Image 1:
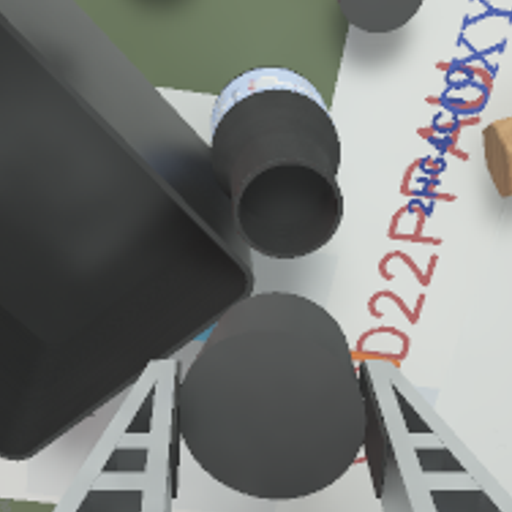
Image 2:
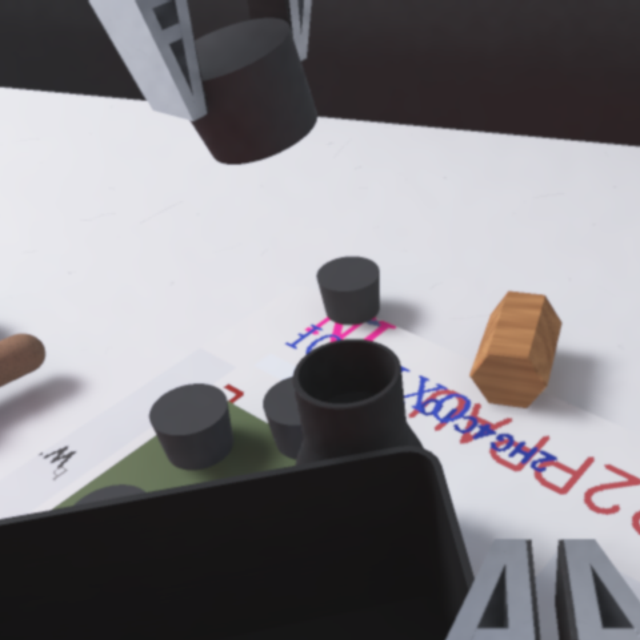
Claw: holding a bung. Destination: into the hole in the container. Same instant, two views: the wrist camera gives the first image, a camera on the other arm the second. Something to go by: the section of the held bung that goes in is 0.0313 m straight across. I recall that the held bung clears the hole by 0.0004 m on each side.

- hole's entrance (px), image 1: [288, 210]
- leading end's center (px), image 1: [278, 358]
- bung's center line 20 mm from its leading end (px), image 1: [271, 408]
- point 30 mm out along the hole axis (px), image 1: [298, 255]
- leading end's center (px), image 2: [264, 133]
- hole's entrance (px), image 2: [347, 371]
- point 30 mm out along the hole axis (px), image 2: [336, 297]
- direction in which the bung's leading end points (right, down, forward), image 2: [0.25, 0.71, 0.66]
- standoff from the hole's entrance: 86.9 mm
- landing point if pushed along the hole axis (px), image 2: [311, 383]
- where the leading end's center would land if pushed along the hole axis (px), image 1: [255, 191]
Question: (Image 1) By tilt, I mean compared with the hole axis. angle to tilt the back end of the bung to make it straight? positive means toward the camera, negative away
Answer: -12°
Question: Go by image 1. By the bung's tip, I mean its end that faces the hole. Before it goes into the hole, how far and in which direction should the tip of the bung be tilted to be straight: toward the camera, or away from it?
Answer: 12° toward the camera
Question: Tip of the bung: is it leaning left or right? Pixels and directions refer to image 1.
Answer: Right.
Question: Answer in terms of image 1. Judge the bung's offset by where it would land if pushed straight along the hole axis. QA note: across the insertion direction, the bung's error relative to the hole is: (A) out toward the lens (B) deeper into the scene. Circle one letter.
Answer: A
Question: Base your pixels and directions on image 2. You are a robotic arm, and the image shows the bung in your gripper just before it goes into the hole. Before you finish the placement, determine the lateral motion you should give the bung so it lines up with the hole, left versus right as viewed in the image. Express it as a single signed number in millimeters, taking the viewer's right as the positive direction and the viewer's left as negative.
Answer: +12.1 mm
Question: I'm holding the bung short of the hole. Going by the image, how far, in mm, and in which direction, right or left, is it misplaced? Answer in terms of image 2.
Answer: 12.1 mm, left
